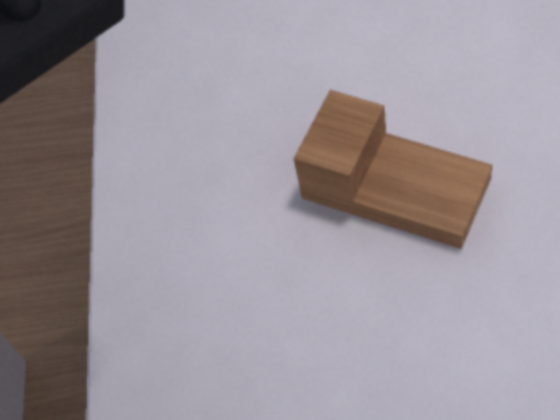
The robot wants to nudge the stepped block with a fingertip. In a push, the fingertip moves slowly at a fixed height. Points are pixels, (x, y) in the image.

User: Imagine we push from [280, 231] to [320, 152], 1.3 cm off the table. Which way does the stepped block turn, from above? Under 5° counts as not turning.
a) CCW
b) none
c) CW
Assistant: c
